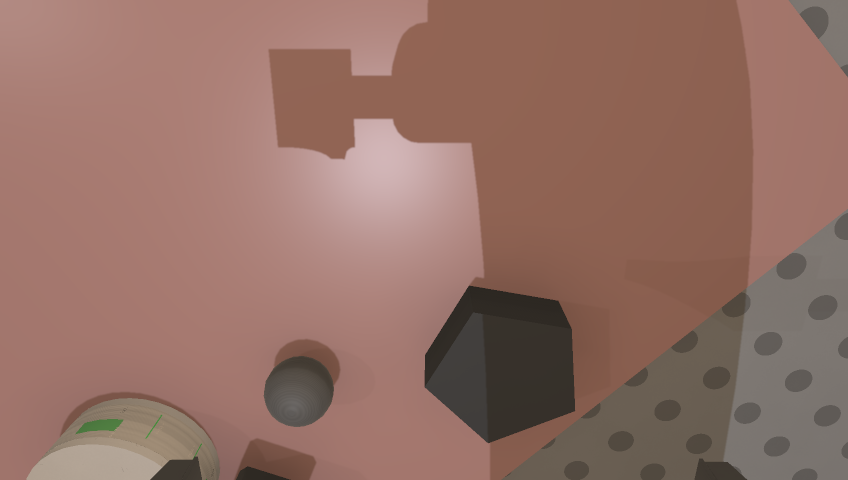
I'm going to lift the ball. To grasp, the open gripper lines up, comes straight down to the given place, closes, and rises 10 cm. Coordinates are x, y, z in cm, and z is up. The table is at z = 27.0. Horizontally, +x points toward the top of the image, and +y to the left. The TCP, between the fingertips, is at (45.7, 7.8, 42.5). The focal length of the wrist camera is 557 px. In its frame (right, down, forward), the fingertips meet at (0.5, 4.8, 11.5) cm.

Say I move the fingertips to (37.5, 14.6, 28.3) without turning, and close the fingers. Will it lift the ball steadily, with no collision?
Yes

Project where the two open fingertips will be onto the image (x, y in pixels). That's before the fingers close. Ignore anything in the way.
(197, 385) and (401, 386)
